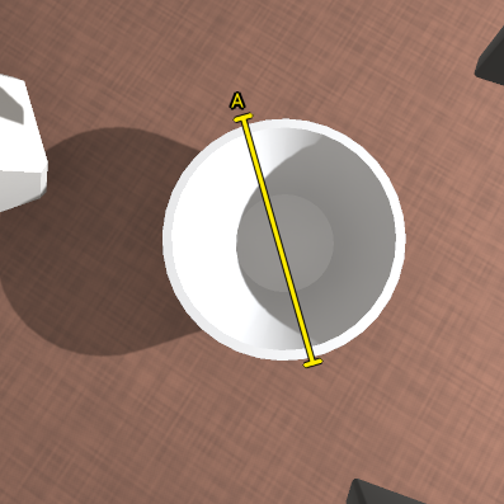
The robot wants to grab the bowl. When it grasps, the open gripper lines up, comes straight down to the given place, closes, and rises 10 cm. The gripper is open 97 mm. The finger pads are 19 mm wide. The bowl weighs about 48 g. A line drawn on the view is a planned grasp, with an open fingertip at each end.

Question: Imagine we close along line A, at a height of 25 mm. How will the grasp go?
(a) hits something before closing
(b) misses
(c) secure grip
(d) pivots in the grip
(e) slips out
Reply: c
